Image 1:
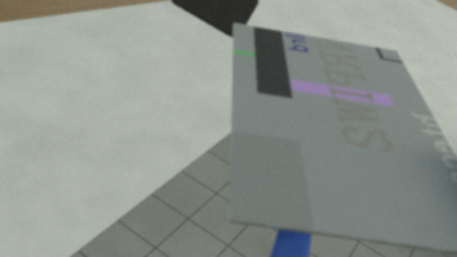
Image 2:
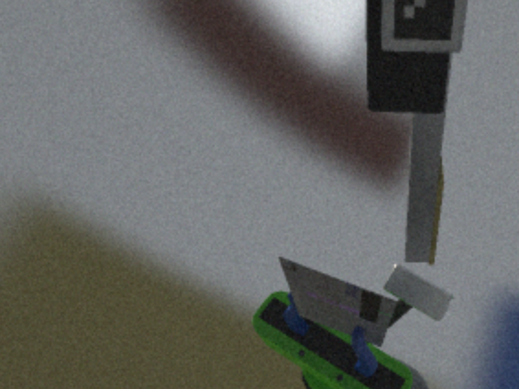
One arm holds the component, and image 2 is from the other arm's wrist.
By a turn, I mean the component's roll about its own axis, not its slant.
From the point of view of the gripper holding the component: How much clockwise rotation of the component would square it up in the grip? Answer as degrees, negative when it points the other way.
-11
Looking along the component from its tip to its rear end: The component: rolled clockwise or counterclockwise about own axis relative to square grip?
counterclockwise
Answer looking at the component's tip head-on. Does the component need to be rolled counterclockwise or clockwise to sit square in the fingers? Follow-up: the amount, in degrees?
11° clockwise
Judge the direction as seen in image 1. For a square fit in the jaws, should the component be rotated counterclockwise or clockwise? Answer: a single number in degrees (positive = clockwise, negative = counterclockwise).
-11
